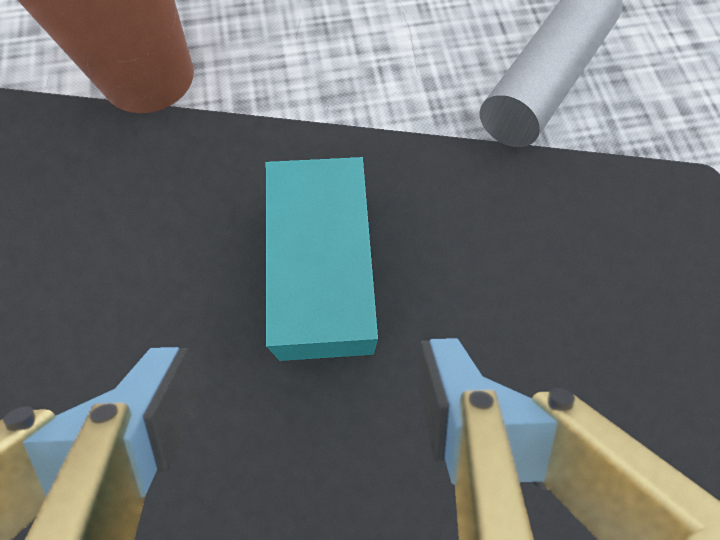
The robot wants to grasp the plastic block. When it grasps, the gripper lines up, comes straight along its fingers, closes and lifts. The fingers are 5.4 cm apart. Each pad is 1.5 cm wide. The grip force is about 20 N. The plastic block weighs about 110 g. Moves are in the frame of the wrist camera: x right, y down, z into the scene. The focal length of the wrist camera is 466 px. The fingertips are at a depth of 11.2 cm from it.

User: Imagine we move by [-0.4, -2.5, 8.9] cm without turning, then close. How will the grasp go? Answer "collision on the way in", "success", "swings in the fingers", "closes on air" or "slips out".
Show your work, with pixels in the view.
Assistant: Open fingertips: [258, 270] and [383, 266]
Their height above the table: 2.1 cm
Way in: clear.
The fingers overlap it by 2.8 cm from their tips.
Width at the pads: 4.2 cm
Once gripped, the pads press on it head-on.
Weight: about 110 g
Center of mass: [320, 260]
The pads can hold that.
Answer: success

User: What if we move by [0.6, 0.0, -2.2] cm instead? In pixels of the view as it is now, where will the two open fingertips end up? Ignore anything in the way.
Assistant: [181, 398] and [462, 388]

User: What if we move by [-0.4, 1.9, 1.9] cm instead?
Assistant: [204, 424] and [397, 417]
